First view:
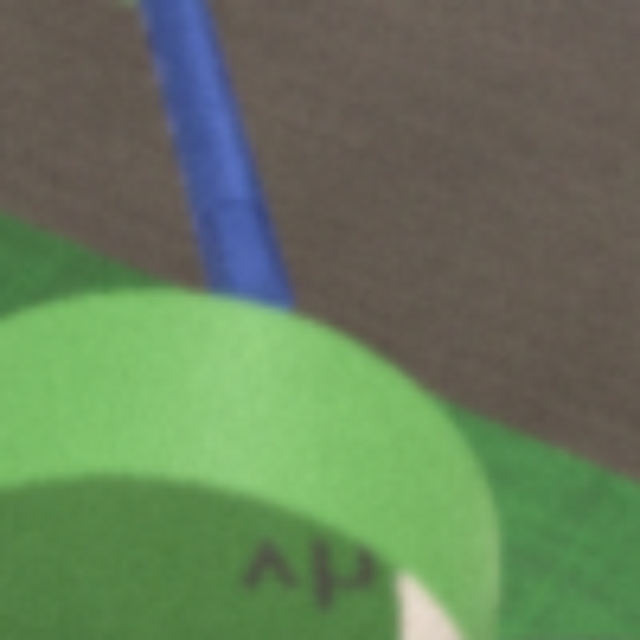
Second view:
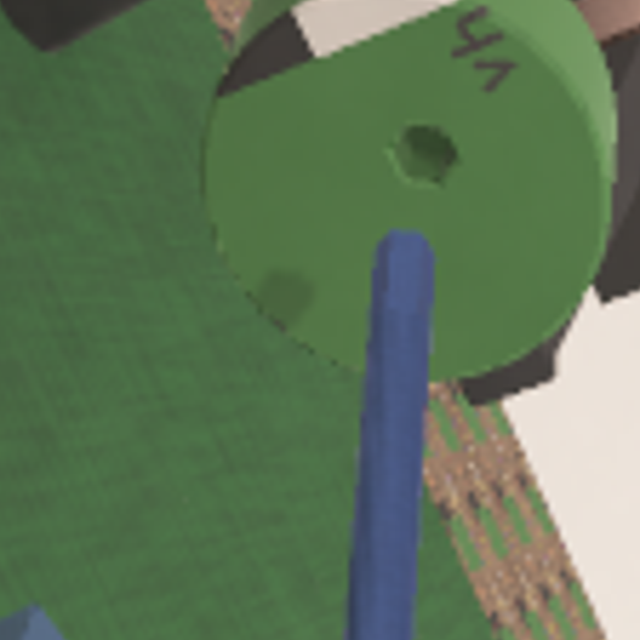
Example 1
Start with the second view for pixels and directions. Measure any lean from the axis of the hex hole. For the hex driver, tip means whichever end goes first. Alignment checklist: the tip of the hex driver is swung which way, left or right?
left
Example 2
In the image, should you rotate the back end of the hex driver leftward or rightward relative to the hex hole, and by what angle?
Leftward, 5°
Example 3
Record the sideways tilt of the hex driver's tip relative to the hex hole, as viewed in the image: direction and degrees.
Left, 5°
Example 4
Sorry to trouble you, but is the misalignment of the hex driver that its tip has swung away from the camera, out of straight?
No
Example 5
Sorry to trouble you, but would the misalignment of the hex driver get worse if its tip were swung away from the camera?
No
